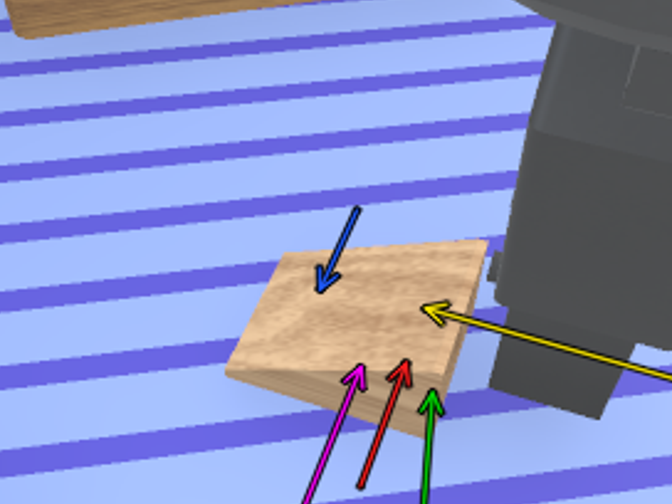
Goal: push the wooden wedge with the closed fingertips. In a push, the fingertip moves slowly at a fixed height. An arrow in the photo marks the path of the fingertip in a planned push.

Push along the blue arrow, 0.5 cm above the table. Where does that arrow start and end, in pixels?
From (357, 209) to (320, 289)

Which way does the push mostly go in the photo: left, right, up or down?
down

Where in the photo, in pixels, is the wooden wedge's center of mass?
(380, 329)

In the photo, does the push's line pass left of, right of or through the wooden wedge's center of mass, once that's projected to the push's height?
Left of it

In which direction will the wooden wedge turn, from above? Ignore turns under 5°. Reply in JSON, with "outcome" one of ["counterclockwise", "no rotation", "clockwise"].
{"outcome": "counterclockwise"}
